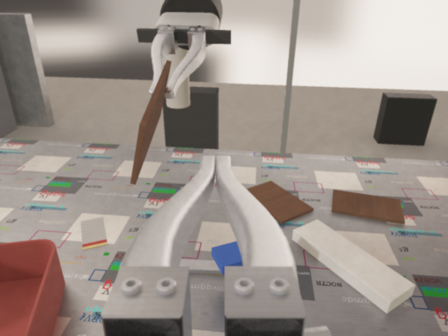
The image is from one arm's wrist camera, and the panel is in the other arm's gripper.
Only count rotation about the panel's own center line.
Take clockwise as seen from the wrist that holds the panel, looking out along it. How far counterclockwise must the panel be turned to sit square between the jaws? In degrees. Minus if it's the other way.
-17
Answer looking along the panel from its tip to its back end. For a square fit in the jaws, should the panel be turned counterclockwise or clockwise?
counterclockwise
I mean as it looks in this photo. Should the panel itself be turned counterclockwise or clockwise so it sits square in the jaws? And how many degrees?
counterclockwise, 17°
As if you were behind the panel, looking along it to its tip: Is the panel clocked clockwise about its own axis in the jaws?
no
